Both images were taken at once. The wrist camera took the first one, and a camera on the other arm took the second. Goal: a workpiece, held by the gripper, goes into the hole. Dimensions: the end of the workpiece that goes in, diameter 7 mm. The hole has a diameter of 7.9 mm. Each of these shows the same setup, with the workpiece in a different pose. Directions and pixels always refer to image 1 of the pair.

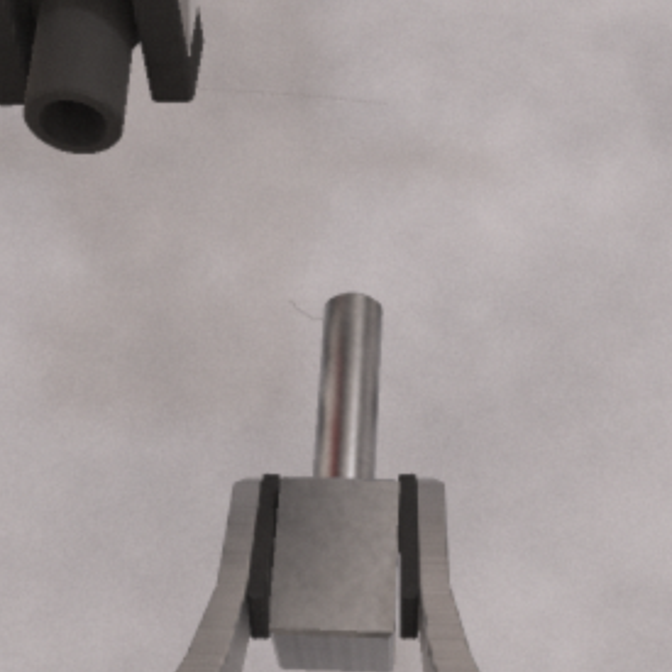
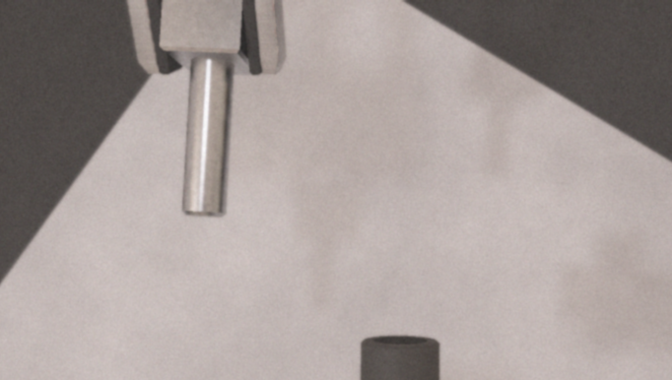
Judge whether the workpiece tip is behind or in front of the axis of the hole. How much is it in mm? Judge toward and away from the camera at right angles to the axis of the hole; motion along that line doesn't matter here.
behind, 5 mm

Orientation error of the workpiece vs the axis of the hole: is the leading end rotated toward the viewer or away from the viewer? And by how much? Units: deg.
0°

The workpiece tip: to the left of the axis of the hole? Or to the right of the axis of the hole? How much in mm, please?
right, 34 mm

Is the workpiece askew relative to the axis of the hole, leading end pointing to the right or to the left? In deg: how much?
right, 2°
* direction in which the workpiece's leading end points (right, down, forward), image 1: [0.04, -0.90, 0.43]

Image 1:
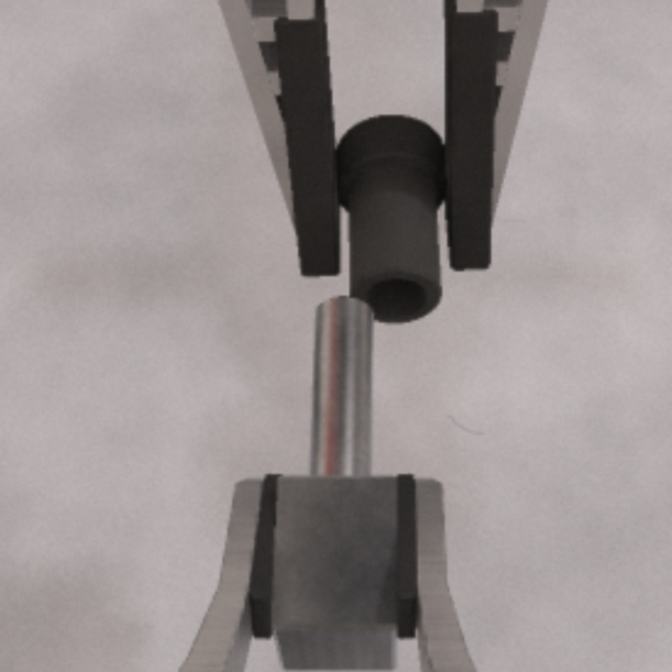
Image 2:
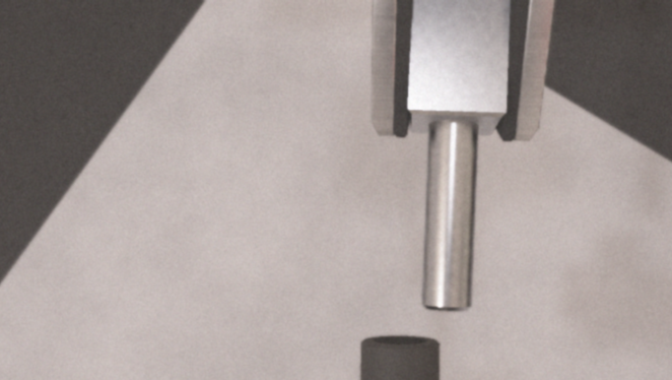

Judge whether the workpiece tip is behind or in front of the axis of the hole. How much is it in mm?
in front, 4 mm

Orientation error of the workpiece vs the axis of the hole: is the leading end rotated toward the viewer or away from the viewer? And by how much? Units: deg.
0°

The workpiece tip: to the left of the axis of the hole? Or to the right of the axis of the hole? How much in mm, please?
left, 6 mm

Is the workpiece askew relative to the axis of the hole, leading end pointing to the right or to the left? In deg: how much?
right, 2°
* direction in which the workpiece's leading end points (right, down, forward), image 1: [0.00, -0.88, 0.47]

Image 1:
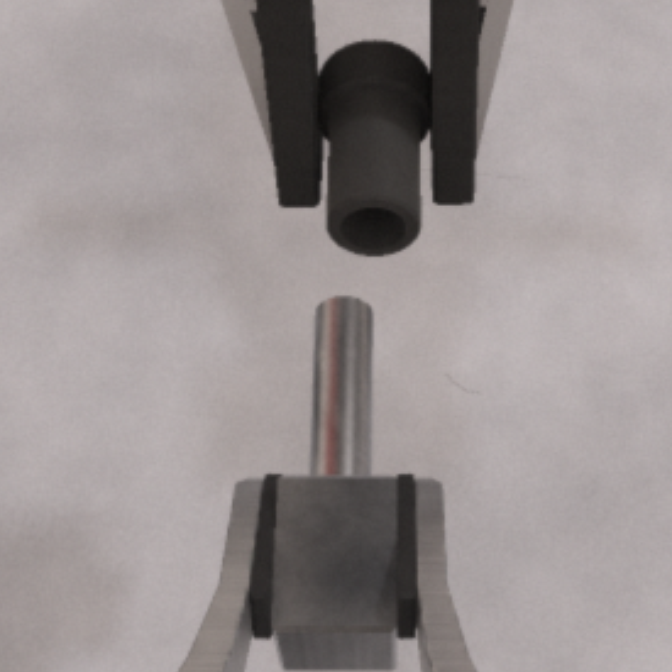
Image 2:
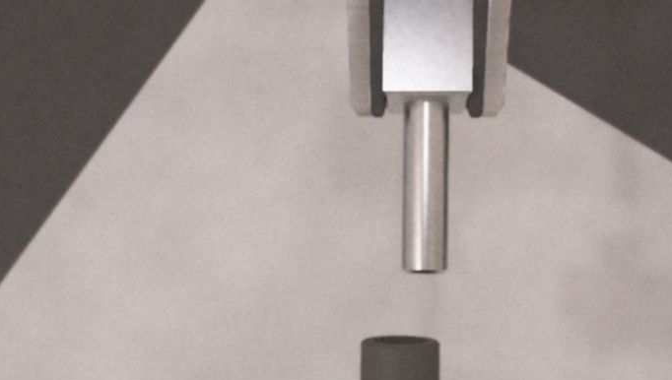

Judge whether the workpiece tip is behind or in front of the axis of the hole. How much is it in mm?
behind, 3 mm

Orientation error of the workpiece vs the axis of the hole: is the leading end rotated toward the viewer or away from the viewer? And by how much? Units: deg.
0°

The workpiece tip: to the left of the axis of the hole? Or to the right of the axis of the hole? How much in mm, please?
left, 3 mm

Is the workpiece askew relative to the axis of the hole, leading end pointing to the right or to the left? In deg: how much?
0°
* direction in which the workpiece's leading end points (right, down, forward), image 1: [0.00, -0.89, 0.46]

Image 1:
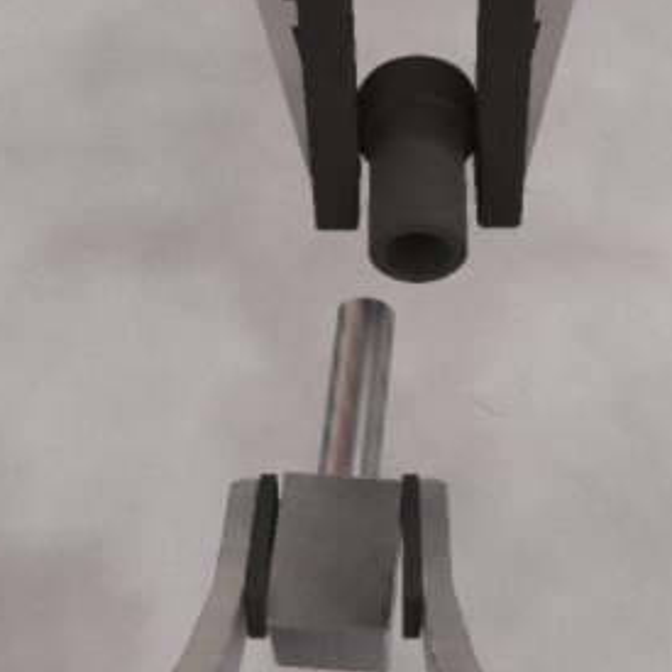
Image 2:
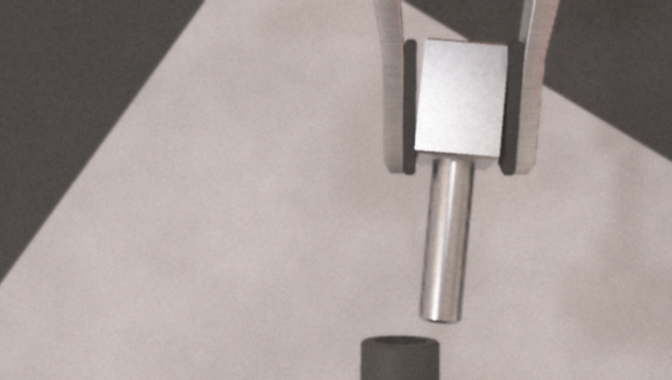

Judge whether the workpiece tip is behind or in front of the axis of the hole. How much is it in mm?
behind, 8 mm

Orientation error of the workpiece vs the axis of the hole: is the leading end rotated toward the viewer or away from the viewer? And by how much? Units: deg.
0°

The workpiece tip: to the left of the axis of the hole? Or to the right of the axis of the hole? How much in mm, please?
left, 6 mm

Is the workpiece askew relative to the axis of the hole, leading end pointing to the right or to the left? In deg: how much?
right, 5°
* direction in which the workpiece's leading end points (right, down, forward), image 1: [0.08, -0.88, 0.47]

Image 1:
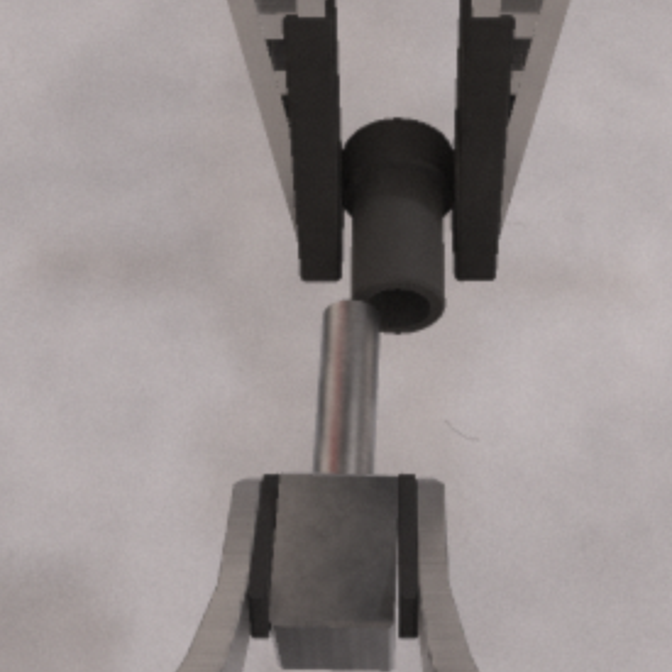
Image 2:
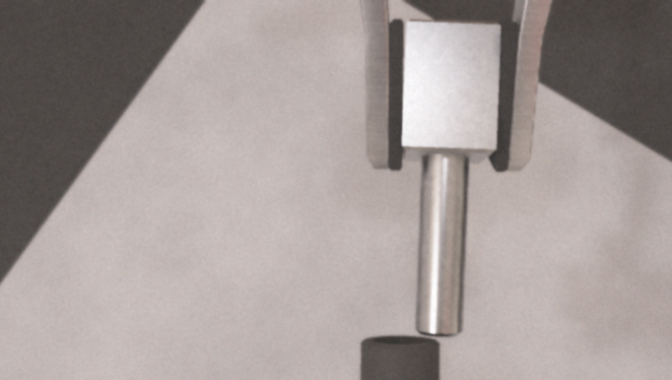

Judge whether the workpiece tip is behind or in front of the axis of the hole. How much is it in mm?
0 mm

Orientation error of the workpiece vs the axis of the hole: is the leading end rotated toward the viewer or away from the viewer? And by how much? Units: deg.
away, 2°

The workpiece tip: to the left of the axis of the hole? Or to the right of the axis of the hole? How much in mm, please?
left, 5 mm

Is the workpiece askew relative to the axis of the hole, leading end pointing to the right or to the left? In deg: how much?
right, 2°
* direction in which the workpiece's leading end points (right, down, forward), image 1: [0.03, -0.87, 0.49]
